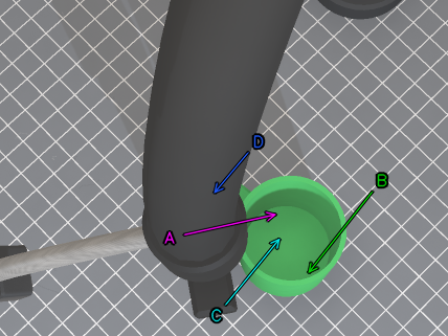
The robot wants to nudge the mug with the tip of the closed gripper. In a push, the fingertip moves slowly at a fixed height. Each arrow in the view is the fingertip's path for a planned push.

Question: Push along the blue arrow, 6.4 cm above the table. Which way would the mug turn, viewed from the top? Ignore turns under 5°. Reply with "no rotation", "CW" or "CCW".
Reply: CCW
